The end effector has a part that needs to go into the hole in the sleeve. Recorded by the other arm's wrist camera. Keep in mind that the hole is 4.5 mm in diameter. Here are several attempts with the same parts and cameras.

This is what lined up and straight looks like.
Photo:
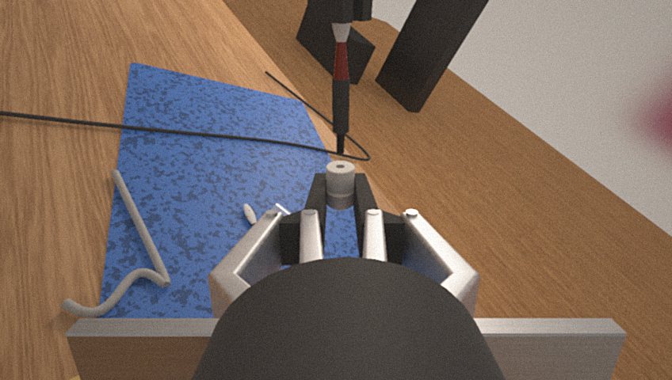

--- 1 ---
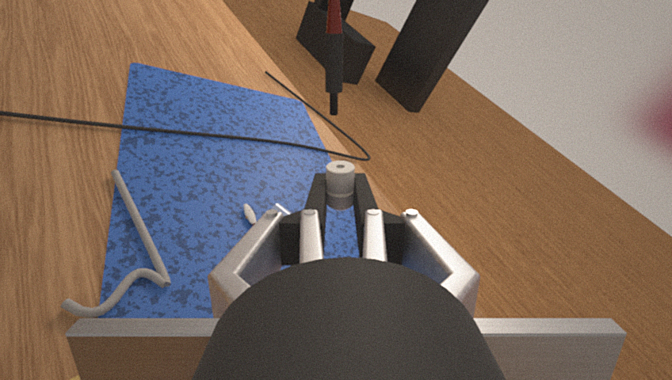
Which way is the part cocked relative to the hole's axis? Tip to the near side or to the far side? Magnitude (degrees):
far side, 0.2°

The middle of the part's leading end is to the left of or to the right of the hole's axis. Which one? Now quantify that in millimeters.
left, 3 mm

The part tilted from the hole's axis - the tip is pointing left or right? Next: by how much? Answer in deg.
left, 0.4°

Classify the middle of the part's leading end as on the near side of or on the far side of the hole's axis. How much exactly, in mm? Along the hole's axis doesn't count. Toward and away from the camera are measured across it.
far side, 3 mm

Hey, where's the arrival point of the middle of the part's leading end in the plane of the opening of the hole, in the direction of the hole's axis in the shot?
(333, 164)

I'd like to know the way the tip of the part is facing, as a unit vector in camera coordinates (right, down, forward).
[-0.01, 0.86, 0.50]

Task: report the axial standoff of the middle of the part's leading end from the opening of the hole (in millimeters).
27 mm

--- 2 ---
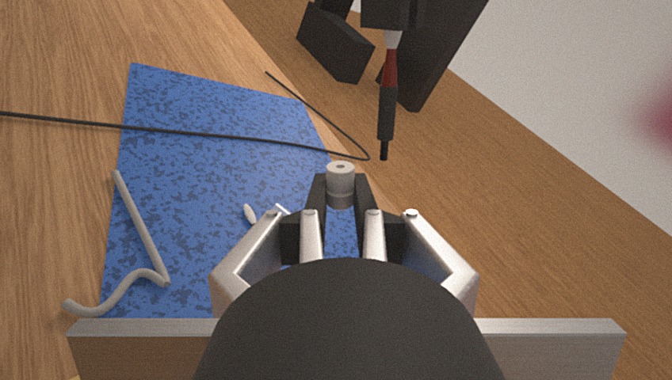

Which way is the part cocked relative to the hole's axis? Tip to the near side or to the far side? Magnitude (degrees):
0.0°

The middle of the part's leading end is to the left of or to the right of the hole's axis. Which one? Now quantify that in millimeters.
right, 22 mm

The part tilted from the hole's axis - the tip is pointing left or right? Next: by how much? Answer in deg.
0.0°

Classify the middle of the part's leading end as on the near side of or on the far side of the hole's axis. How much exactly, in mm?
near side, 2 mm

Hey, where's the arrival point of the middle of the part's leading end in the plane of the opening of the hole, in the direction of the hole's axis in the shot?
(382, 169)

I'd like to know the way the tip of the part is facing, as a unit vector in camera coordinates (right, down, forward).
[0.00, 0.87, 0.50]

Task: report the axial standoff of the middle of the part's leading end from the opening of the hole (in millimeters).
6 mm

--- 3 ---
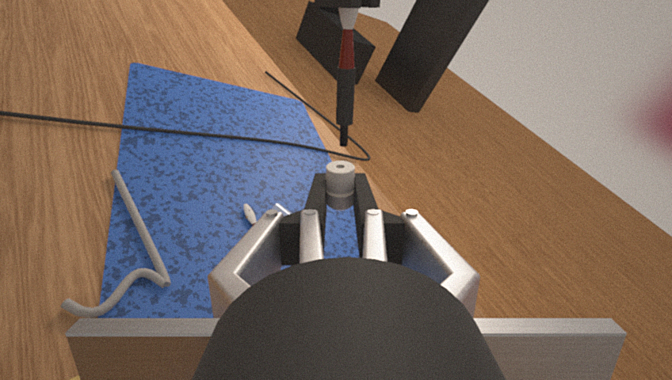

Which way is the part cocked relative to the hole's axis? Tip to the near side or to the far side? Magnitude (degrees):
near side, 0.9°

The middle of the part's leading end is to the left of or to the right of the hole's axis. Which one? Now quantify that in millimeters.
right, 1 mm

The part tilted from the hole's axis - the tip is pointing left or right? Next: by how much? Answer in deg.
left, 1.4°

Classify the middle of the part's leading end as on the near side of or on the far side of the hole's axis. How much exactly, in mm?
near side, 4 mm

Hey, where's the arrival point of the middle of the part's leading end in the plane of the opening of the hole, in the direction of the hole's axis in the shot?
(343, 169)

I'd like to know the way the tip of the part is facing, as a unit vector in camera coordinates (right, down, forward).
[-0.03, 0.87, 0.49]

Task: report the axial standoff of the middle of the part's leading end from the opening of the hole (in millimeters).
13 mm

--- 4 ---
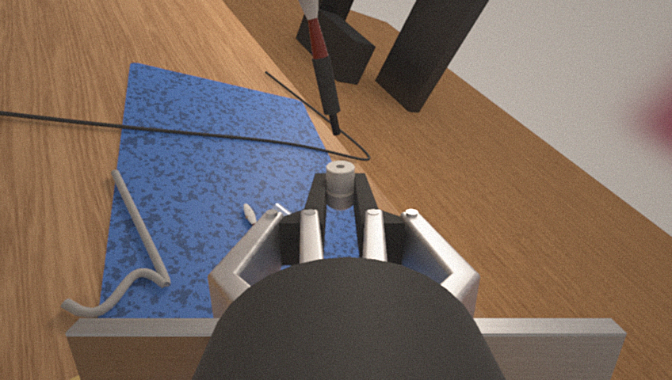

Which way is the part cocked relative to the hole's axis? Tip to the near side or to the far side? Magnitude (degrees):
near side, 0.1°

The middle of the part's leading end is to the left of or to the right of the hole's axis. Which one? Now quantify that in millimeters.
left, 2 mm

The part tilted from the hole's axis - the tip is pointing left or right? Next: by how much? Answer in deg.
right, 11.3°

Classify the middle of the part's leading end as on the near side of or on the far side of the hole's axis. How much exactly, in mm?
near side, 1 mm

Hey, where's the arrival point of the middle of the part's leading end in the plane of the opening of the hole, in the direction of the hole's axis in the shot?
(336, 167)

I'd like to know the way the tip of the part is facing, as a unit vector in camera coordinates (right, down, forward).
[0.20, 0.85, 0.49]

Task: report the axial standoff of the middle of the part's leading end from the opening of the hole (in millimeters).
18 mm

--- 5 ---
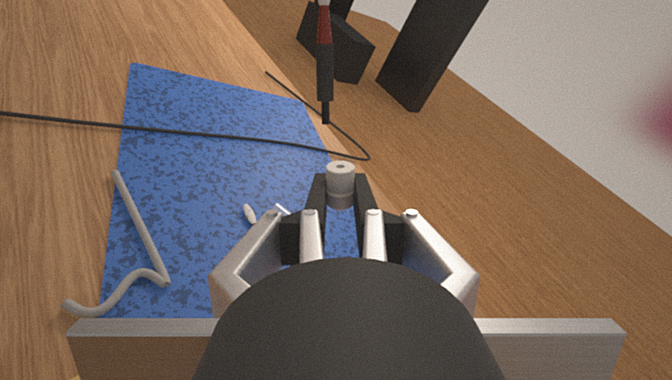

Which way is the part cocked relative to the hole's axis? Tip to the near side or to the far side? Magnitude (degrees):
near side, 7.7°

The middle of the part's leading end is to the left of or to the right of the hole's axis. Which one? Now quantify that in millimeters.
left, 7 mm

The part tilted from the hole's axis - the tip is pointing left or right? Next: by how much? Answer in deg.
right, 0.1°

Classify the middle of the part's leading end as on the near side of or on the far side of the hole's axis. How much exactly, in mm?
far side, 3 mm

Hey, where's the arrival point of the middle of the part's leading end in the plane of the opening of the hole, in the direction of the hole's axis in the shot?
(326, 163)

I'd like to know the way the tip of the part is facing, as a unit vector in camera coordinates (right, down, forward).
[0.00, 0.92, 0.38]

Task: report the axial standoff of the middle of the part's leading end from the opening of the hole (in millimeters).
22 mm

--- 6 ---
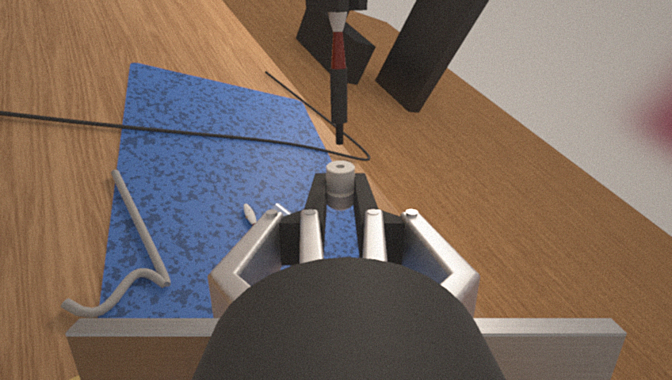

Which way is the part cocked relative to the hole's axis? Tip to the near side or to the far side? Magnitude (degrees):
near side, 4.7°

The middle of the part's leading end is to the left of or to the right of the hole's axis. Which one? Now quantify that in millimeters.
0 mm

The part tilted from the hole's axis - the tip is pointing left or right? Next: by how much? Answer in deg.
right, 1.2°

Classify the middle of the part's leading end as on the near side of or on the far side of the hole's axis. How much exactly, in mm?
far side, 3 mm

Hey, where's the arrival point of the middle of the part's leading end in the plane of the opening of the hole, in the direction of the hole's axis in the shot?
(339, 164)

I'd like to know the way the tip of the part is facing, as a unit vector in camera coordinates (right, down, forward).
[0.02, 0.90, 0.43]

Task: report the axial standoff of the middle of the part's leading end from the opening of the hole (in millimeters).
11 mm

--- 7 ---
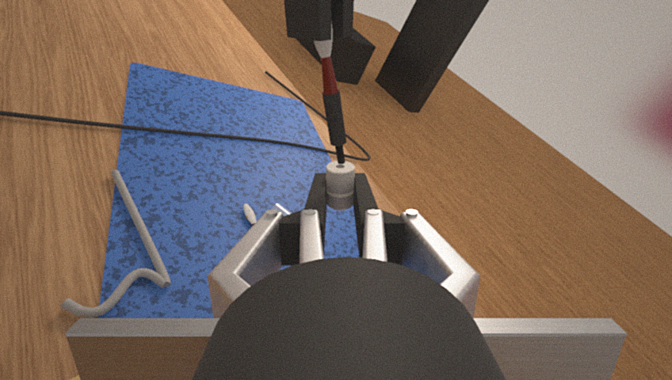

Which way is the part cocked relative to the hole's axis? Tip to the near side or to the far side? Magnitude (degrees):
far side, 3.3°

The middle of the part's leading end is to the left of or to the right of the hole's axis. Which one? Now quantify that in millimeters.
right, 1 mm

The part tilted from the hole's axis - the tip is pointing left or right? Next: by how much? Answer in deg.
right, 8.0°

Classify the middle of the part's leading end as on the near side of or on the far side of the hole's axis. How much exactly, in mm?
near side, 2 mm

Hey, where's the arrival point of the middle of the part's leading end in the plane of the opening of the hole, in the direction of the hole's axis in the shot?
(341, 168)

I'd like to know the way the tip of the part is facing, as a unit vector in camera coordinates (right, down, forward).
[0.14, 0.83, 0.54]

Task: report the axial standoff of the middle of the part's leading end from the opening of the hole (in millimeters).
3 mm
